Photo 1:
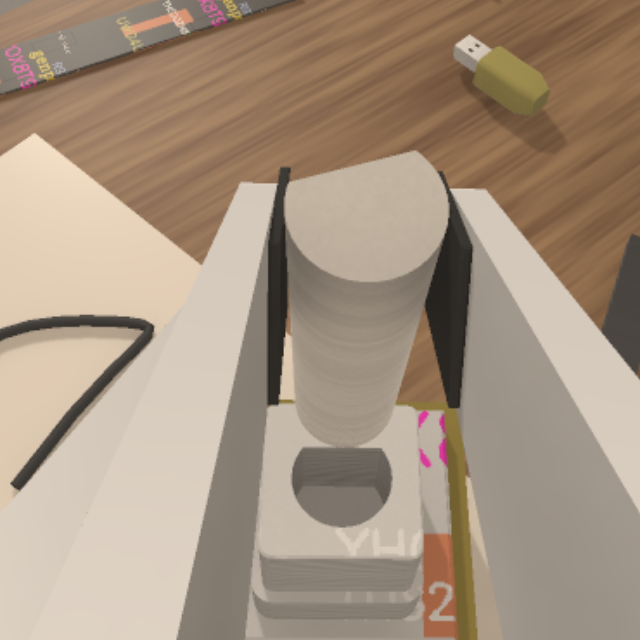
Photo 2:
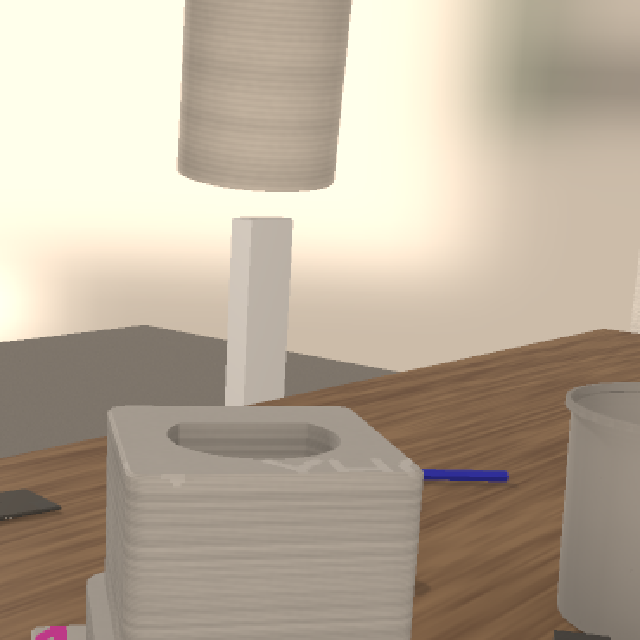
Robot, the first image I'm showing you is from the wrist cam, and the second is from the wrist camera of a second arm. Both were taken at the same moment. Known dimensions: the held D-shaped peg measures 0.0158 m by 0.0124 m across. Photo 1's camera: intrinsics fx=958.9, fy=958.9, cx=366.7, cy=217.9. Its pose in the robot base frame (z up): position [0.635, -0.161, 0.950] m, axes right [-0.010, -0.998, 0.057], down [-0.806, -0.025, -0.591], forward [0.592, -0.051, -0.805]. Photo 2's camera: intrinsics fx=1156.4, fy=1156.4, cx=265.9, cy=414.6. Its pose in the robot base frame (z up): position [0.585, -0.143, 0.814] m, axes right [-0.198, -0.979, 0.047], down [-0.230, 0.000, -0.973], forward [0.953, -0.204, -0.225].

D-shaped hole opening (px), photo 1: (342, 477)
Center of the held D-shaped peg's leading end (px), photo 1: (344, 397)
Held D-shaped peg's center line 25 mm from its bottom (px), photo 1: (350, 346)
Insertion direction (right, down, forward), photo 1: [-0.06, 0.59, 0.80]
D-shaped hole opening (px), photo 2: (253, 436)
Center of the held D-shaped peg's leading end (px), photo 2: (255, 174)
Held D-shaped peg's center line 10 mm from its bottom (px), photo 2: (263, 71)
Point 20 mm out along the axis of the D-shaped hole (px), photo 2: (263, 240)
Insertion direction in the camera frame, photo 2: [-0.05, 0.97, 0.23]
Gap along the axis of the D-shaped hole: 26 mm
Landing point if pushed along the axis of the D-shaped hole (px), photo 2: (244, 429)
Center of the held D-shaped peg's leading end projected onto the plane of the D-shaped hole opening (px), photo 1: (339, 462)

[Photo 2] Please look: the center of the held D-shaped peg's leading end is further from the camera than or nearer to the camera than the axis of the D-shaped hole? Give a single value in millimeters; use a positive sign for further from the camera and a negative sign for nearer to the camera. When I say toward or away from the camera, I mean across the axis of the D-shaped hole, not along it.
3

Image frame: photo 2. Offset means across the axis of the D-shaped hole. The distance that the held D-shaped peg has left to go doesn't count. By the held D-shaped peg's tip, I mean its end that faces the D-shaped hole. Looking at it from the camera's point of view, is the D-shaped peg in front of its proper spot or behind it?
behind

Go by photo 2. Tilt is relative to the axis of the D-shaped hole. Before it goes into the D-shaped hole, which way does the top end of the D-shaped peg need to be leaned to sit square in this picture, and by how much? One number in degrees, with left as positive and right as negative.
2°

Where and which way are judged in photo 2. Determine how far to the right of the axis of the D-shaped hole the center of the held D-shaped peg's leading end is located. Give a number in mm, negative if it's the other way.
-1

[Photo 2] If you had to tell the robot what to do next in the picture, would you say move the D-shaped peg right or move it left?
I'd say move it right.

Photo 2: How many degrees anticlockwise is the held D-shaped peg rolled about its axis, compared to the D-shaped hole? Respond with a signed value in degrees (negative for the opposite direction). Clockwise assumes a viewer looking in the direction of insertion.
17

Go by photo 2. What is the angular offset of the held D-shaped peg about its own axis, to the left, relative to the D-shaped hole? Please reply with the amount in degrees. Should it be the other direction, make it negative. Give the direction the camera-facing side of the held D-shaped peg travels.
-17

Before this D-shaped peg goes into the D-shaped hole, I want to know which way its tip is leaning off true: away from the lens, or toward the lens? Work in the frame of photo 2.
Away from the lens

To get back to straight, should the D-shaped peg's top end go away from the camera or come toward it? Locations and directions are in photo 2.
Away
